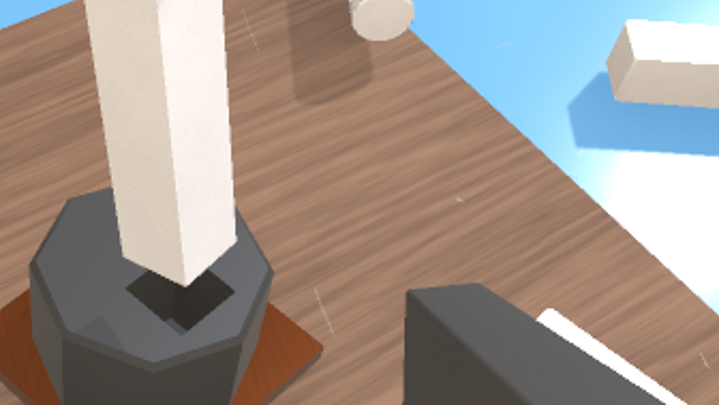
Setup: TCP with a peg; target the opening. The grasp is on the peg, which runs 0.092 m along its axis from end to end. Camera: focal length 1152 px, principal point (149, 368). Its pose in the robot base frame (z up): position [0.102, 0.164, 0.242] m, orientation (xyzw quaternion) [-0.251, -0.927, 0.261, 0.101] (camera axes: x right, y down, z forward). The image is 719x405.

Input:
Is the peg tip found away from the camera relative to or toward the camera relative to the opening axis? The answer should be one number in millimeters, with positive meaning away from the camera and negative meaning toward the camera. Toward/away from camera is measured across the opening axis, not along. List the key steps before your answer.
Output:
Bottom at (180, 251), opening at (180, 290)
Gap along the axis ≈ 18.0 mm
Pushed straight in, it lands at (173, 299)
Its miss has a component of 10.6 px toward the camera
Scale that way ≈ 3.47 px/mm
Offset = 10.6 / 3.47 = 3.1 mm
Answer: -3.1
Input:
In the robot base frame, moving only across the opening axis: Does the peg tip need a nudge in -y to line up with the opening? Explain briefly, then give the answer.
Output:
Move right ≈ 1.2 mm, along [-0.79, 0.61, 0.00]
Move away from the camera ≈ 3.1 mm, along [-0.61, -0.79, 0.00]
y: 1.2 × 0.61 + 3.1 × -0.79 = -1.7 mm
Answer: Yes
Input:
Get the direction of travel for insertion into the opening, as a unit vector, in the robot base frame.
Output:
[0.00, 0.00, -1.00]
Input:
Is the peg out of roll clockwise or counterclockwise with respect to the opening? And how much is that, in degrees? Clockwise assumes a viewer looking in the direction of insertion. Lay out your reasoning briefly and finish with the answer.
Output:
Across its bottom, its midline runs from (152, 238) to (208, 265)
Matched to the opening, that would run from (154, 237) to (206, 267)
So it's rolled about 5° counterclockwise
Answer: 5 deg counterclockwise
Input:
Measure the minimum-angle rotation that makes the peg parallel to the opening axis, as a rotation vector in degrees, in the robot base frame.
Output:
[-14, -2, 0]
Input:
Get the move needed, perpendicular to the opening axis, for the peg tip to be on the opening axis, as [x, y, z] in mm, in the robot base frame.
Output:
[-2.8, -1.7, 0.0]
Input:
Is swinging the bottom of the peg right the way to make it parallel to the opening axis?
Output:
No
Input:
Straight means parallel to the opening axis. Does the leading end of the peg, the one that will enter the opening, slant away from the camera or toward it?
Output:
toward
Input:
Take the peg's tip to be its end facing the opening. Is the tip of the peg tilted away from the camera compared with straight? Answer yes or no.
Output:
no
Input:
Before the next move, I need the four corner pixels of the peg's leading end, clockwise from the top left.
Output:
(128, 258), (174, 219), (231, 245), (185, 286)
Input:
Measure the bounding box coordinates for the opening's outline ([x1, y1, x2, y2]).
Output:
[124, 245, 236, 336]
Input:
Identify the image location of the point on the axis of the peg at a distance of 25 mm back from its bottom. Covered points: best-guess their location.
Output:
(170, 158)
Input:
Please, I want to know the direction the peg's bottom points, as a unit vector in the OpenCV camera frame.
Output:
[0.10, 0.69, 0.72]
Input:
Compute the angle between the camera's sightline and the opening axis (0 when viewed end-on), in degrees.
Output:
37
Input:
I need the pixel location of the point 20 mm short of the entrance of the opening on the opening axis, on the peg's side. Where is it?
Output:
(187, 236)
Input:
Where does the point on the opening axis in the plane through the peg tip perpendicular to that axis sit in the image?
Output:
(186, 241)
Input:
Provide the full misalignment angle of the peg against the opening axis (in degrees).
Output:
15
